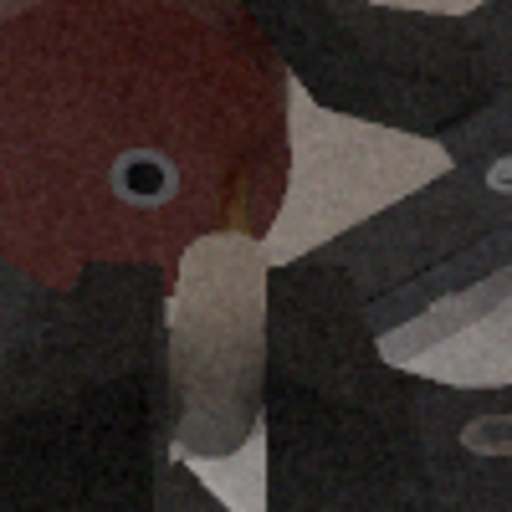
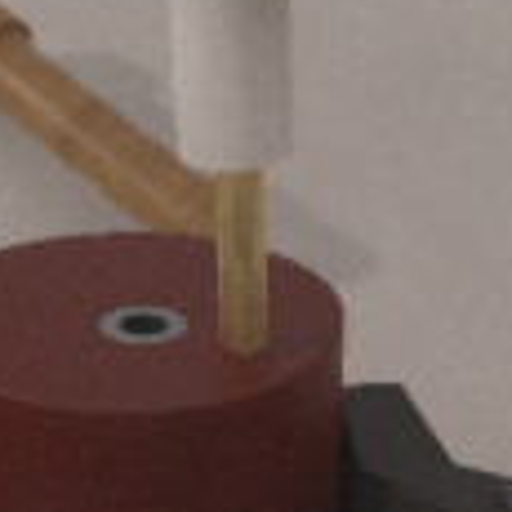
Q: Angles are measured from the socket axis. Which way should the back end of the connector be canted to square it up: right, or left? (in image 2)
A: It should be canted right.

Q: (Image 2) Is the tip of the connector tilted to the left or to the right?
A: The tip is tilted to the right.

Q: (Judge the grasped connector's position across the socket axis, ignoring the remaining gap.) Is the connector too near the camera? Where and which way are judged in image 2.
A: Yes

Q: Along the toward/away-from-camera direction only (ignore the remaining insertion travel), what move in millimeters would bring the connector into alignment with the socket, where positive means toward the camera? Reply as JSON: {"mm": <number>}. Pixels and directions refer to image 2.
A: {"mm": -5}

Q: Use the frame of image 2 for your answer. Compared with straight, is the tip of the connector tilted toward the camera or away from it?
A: The tip is tilted 2° away from the camera.

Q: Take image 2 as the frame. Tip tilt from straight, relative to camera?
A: 2° away from the camera.

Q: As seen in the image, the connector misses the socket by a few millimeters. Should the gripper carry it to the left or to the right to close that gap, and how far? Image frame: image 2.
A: To the left, 9 mm
